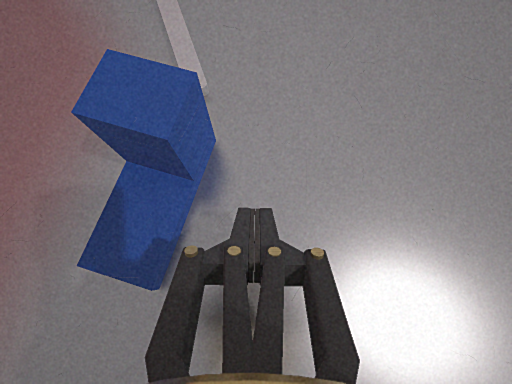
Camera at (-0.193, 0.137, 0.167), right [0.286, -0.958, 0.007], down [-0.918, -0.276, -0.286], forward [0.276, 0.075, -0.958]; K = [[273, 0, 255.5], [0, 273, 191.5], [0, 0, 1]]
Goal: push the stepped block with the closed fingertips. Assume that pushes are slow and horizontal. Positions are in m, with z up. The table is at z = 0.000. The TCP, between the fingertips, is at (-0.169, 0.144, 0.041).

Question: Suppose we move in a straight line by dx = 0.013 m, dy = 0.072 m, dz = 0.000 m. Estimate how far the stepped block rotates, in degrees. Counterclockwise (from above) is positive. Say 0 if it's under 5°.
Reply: 0
